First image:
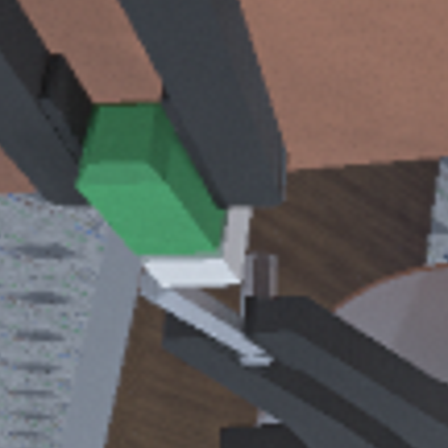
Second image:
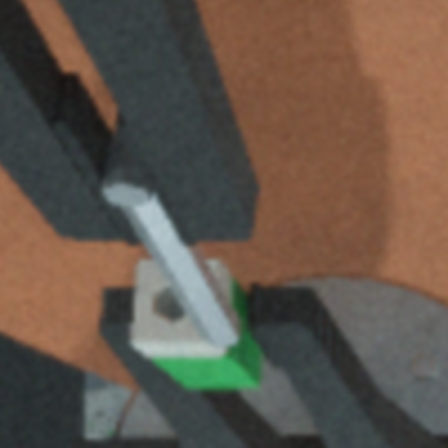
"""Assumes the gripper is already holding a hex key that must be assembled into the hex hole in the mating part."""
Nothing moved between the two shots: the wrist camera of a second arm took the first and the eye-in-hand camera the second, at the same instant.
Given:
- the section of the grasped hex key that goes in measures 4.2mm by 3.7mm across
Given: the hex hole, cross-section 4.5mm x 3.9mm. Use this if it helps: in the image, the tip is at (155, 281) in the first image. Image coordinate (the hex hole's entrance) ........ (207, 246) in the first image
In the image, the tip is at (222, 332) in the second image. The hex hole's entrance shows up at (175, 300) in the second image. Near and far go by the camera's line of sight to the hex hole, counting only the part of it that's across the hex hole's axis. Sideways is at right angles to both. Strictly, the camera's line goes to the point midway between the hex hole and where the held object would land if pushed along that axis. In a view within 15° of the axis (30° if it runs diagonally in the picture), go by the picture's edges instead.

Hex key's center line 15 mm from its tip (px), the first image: (205, 313)
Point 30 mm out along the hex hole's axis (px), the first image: (286, 352)
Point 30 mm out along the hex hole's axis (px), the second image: (81, 213)
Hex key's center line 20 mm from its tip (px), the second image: (171, 244)
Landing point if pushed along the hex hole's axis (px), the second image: (223, 333)
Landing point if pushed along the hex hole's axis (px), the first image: (153, 279)
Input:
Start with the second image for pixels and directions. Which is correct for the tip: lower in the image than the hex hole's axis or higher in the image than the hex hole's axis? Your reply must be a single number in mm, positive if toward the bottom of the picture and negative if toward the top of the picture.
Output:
3.5
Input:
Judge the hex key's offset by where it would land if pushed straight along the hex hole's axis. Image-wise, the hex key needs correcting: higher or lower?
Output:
Higher
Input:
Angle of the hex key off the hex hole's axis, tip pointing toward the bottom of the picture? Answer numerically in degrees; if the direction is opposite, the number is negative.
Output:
11
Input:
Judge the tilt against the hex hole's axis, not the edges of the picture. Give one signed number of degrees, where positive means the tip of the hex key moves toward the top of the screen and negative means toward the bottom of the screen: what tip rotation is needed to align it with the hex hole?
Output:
11
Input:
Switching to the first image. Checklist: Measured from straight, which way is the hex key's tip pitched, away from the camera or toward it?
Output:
The tip is pitched 8° toward the camera.
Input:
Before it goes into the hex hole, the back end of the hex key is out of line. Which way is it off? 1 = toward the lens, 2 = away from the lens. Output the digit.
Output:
2
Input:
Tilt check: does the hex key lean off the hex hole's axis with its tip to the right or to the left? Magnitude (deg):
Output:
Left, 7°
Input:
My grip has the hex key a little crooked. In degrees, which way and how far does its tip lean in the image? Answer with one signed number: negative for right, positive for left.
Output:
7°
